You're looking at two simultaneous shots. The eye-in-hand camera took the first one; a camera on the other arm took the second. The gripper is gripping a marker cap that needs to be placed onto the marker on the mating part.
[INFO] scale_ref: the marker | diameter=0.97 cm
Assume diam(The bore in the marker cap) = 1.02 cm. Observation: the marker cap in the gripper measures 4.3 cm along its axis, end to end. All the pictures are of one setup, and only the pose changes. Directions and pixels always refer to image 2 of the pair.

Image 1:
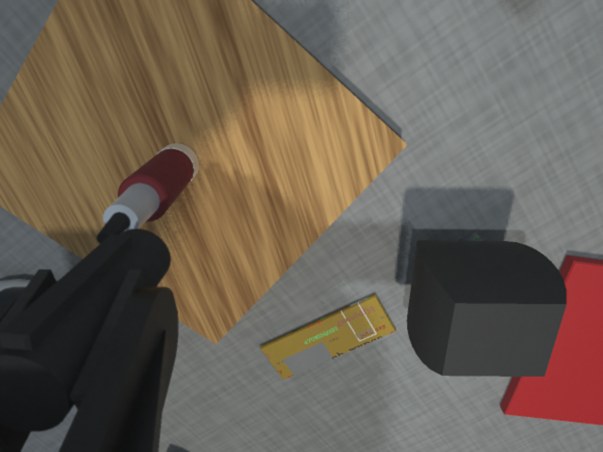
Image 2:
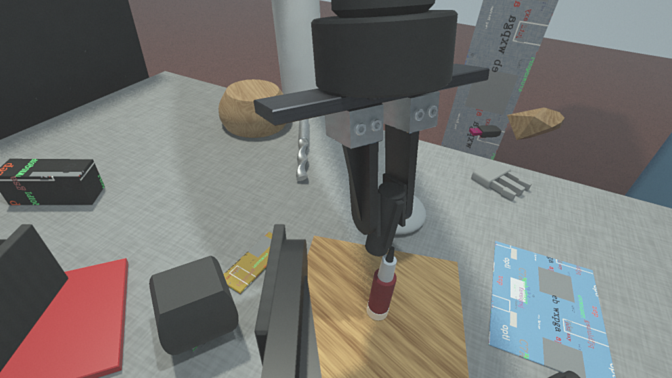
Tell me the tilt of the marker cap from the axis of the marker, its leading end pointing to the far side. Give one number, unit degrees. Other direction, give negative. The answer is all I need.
-0.9
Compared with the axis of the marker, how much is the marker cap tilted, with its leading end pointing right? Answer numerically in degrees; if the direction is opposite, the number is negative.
-2.5
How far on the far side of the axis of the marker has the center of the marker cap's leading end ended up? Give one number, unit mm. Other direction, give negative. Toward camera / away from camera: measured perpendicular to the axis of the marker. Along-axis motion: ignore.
-3.6
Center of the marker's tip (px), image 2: [392, 248]

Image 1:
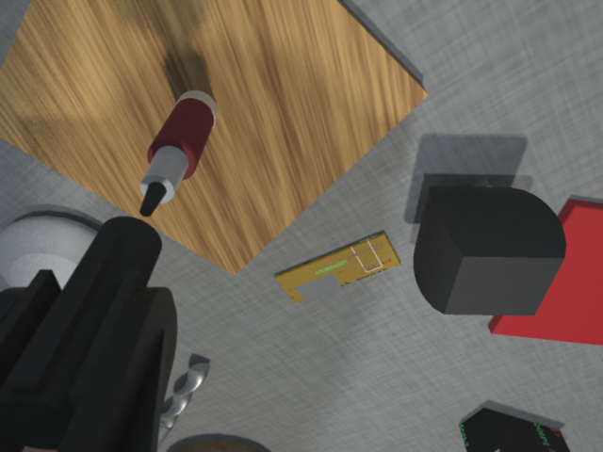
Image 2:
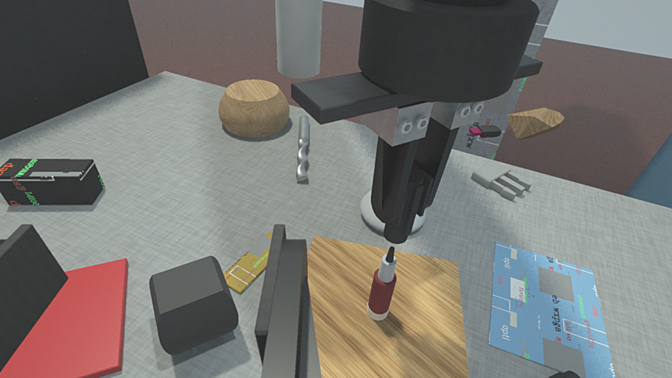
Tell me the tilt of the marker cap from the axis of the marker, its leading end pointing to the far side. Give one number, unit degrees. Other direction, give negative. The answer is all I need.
0.0
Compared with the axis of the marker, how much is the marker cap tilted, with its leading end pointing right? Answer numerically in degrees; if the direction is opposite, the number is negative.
0.0
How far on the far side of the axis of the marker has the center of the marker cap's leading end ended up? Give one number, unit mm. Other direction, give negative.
0.0
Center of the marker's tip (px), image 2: [392, 248]

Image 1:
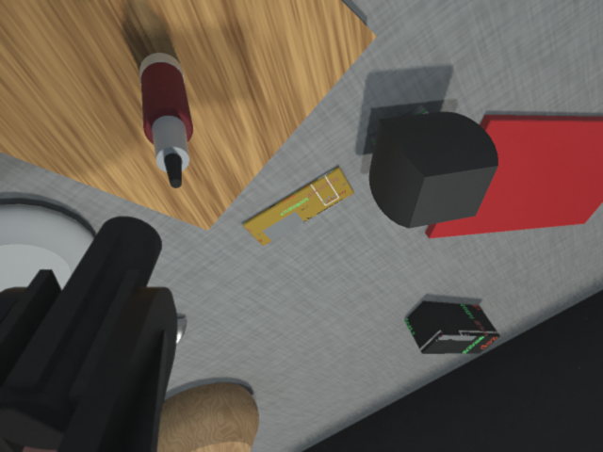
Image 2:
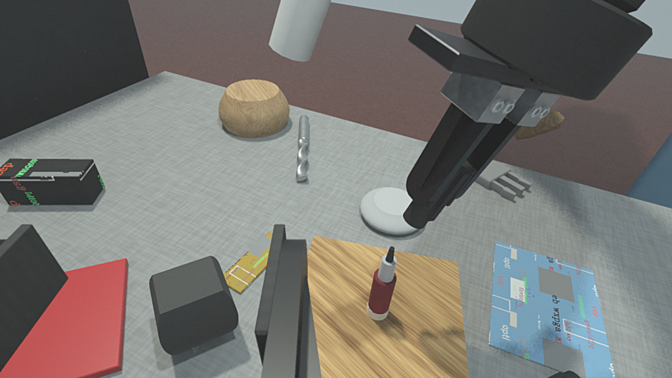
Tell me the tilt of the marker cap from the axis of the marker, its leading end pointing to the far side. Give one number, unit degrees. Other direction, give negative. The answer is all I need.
-7.0
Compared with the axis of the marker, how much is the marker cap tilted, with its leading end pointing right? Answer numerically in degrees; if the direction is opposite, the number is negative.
-16.8
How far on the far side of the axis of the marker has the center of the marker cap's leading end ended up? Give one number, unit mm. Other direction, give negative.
+7.9
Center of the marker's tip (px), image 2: [392, 248]
